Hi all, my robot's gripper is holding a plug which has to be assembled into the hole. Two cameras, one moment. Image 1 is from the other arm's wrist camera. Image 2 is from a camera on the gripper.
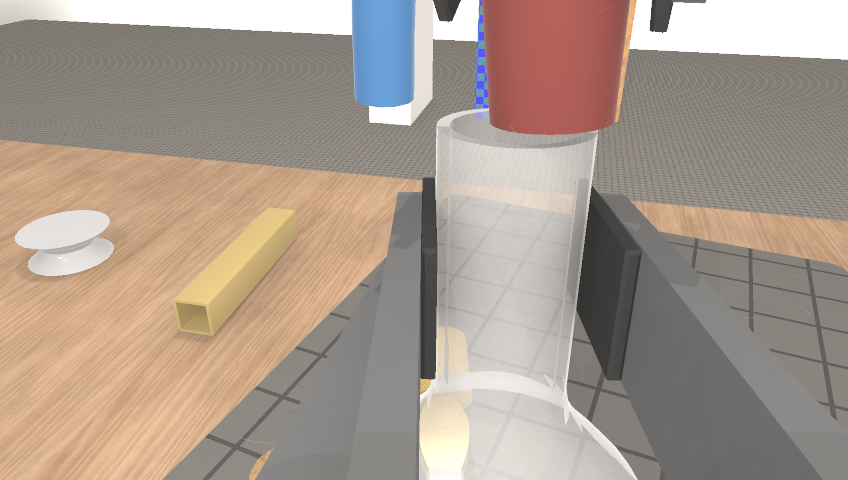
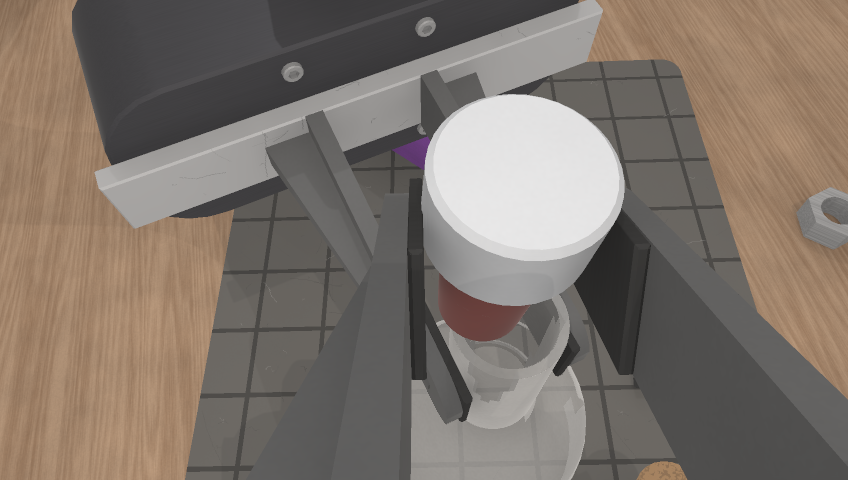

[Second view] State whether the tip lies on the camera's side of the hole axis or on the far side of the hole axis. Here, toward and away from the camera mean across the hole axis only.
Far side
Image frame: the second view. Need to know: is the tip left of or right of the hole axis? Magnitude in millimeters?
6.2 mm left
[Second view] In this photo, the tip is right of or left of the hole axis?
Left
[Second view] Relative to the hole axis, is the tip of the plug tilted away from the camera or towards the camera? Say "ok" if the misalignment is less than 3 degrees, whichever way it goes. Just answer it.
ok
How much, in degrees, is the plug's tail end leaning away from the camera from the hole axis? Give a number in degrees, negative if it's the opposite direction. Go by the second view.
1
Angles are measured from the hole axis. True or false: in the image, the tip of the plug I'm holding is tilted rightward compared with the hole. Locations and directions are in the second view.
False
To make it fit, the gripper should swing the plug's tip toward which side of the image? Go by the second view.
Right
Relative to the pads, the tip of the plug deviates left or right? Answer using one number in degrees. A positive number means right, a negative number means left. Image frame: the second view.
-4
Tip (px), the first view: (551, 119)
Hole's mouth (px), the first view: (516, 125)
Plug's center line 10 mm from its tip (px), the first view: (553, 39)
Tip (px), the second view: (480, 300)
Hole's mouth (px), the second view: (510, 320)
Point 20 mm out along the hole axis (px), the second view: (524, 275)
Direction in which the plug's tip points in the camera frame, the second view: [-0.05, 0.47, 0.88]
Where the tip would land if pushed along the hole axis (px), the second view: (479, 305)
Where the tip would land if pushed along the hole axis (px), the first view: (549, 136)
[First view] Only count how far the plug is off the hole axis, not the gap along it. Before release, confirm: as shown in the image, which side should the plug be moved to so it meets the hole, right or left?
Left
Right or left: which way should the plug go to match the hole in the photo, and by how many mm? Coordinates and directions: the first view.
Left, 4.6 mm
